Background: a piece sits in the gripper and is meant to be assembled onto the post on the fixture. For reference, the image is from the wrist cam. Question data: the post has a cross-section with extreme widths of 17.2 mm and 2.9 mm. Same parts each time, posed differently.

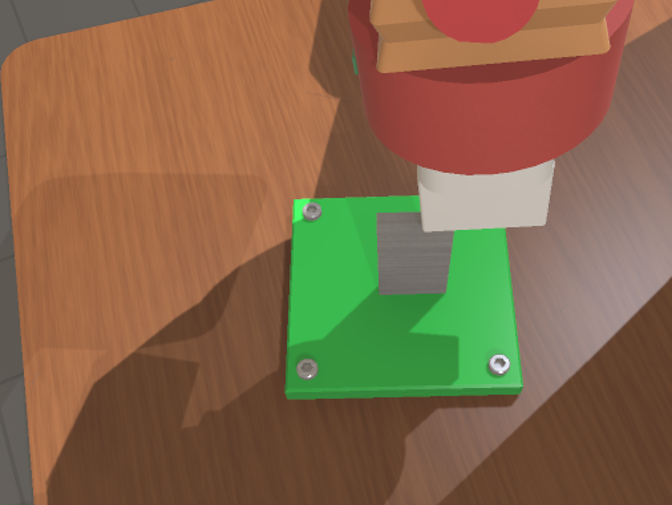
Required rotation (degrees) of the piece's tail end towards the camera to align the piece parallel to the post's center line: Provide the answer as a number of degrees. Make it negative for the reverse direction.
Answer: 2

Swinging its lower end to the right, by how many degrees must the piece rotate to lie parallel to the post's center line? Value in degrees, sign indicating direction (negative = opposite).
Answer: -6

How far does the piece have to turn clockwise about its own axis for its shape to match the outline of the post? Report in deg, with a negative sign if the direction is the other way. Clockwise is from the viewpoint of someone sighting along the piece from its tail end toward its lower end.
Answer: -3

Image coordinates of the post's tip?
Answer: [415, 217]

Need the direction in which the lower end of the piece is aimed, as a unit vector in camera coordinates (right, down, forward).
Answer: [0.14, 0.43, 0.89]

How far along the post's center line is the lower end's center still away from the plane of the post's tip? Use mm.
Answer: 2 mm

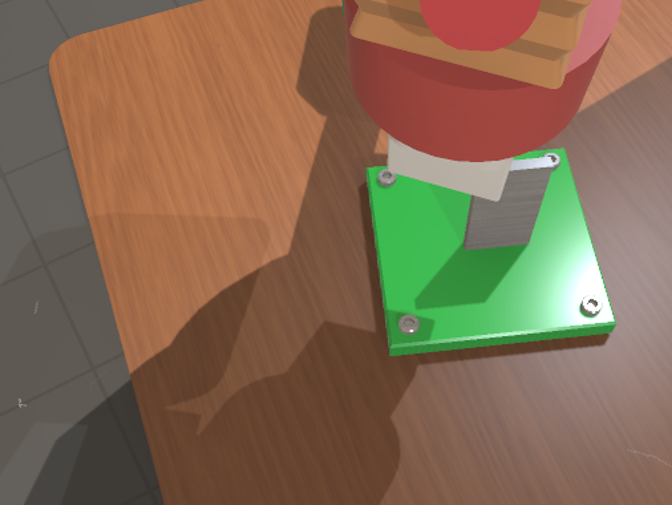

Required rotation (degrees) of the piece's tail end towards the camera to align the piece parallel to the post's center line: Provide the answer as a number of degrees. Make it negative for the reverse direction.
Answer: -9

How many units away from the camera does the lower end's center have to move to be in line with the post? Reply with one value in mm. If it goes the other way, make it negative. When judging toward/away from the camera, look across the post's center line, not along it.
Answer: 7

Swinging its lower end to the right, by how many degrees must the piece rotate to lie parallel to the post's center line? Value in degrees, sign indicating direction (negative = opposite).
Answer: 2

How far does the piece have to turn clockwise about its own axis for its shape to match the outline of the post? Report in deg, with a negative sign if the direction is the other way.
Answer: -24

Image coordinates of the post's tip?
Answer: [514, 165]

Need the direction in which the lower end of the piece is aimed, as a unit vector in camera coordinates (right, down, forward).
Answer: [0.01, 0.26, 0.97]

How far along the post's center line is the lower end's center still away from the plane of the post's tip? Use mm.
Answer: 4 mm

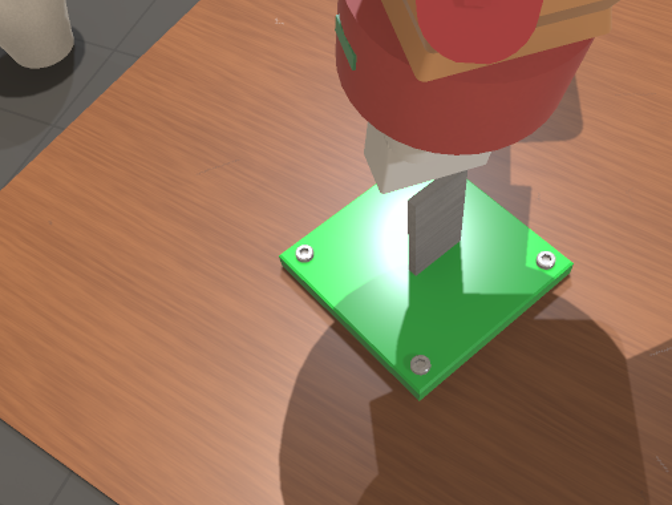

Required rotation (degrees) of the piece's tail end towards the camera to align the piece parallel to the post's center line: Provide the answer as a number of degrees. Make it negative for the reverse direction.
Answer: -9

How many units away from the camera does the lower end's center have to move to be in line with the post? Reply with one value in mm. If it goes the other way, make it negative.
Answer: 3

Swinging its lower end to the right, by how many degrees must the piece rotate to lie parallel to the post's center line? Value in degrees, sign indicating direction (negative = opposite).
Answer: 9

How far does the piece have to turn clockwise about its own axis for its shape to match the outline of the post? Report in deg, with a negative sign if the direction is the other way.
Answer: -20

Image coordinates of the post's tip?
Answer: [438, 183]

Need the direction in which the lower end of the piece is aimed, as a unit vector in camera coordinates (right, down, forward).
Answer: [-0.09, 0.25, 0.97]

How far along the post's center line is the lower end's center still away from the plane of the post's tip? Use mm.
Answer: 12 mm

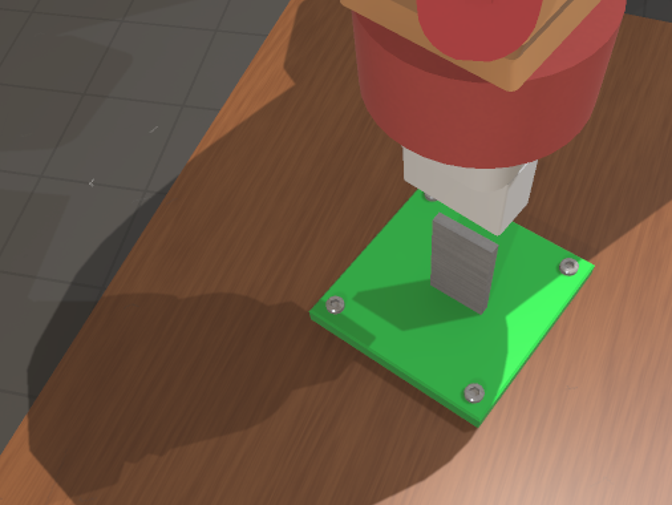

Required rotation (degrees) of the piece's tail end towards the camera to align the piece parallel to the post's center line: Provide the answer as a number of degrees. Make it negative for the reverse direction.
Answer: -2

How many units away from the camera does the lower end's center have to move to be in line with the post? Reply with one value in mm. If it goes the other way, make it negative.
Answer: 2

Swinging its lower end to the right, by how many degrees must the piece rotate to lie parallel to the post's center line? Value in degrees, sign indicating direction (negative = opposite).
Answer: 0

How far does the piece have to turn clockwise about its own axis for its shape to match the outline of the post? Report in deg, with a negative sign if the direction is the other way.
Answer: -2

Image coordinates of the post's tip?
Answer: [465, 232]

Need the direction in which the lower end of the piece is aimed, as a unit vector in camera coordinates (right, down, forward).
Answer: [0.07, 0.37, 0.92]

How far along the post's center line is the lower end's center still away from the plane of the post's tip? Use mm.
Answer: 17 mm

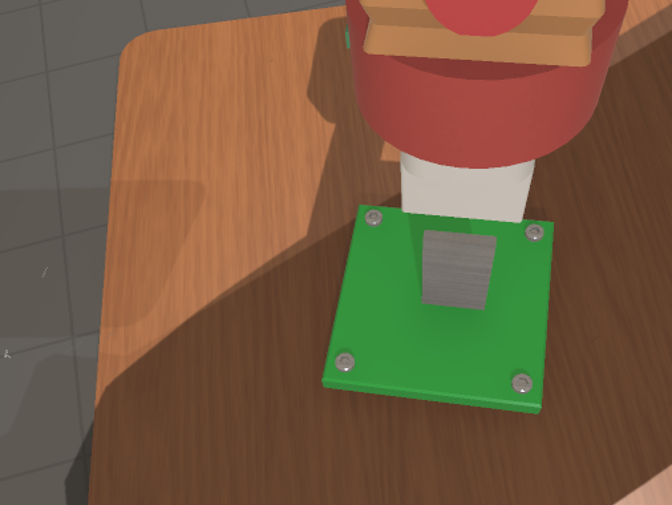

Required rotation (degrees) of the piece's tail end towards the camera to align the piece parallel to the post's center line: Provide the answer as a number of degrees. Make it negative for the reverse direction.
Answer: 0

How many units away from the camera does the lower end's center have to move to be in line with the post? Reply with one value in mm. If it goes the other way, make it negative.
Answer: 0

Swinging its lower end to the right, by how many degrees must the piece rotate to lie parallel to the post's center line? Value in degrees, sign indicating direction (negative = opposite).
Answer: 0

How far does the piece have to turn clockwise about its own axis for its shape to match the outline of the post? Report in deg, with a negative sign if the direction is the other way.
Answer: 0

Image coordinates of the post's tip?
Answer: [459, 238]

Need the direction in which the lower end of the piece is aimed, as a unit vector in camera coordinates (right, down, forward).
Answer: [0.06, 0.40, 0.92]

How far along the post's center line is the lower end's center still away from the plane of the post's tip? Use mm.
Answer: 14 mm

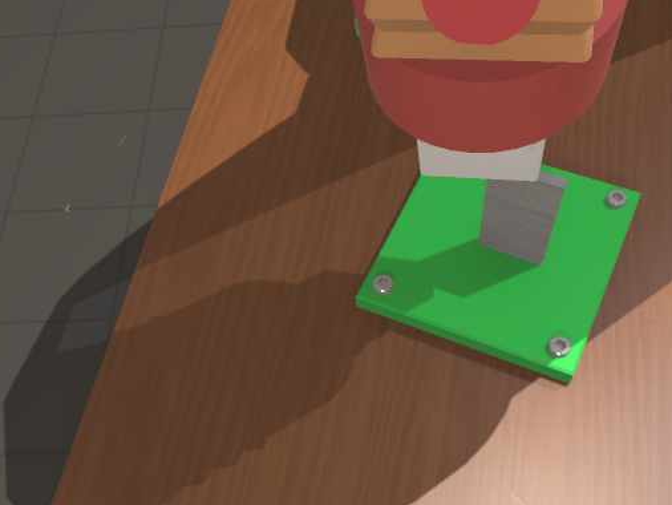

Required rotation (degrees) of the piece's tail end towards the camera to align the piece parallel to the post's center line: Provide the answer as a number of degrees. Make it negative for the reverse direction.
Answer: -10

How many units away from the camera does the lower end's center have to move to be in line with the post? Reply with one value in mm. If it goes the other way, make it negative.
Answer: -1

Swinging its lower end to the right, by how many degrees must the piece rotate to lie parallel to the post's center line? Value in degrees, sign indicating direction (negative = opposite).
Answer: -2

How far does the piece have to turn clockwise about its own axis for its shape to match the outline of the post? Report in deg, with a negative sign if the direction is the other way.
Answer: 15

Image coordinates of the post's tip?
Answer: [528, 172]

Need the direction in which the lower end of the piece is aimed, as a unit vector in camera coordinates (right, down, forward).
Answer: [0.14, 0.24, 0.96]

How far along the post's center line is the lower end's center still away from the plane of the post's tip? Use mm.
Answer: 2 mm

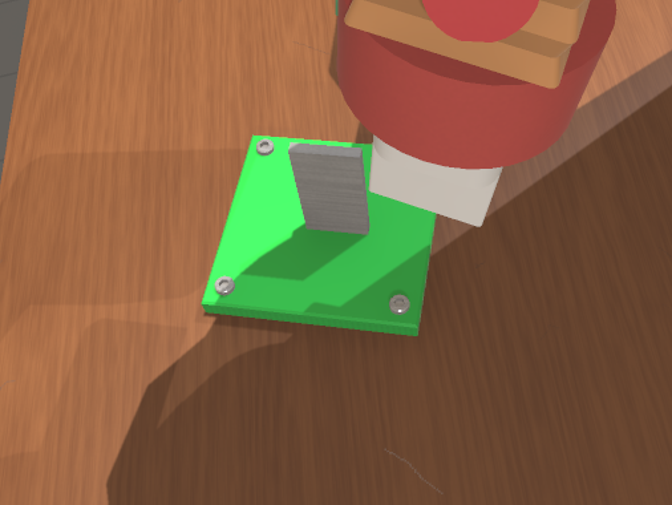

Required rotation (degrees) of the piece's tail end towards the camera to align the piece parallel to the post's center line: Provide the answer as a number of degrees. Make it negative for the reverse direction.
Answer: -3

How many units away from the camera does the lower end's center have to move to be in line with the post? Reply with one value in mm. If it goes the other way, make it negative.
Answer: 17

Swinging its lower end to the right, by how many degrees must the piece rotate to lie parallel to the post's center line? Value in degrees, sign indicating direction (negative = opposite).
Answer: 7

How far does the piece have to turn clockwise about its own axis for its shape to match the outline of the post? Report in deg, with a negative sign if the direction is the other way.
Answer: -10

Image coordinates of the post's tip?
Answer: [324, 149]

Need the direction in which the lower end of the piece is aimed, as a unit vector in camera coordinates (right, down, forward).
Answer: [-0.06, 0.36, 0.93]

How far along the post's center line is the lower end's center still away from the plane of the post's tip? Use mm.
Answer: 3 mm

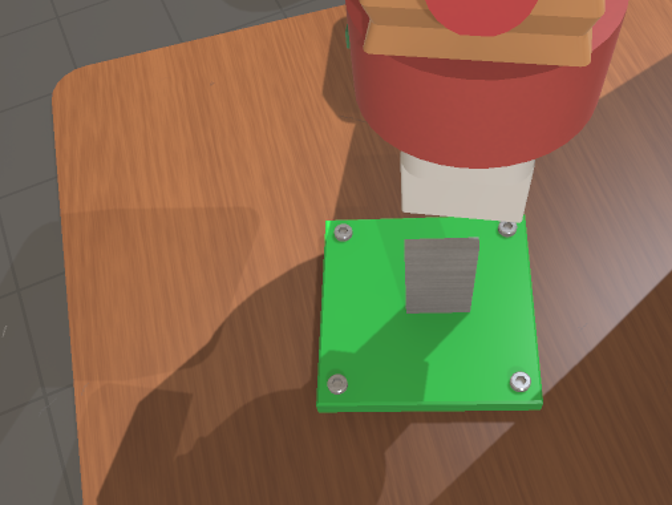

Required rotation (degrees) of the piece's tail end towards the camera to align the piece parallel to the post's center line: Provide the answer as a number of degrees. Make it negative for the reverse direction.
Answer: 0

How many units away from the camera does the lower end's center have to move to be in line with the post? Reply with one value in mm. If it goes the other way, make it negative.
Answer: -4

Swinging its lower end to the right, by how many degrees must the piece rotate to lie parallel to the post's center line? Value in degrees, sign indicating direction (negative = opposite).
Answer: 0

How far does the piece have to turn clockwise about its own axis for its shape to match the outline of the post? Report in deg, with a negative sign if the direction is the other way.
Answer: -9

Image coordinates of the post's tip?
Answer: [441, 243]

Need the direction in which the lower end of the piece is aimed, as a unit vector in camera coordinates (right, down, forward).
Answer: [0.06, 0.40, 0.92]

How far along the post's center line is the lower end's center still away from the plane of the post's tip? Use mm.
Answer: 11 mm
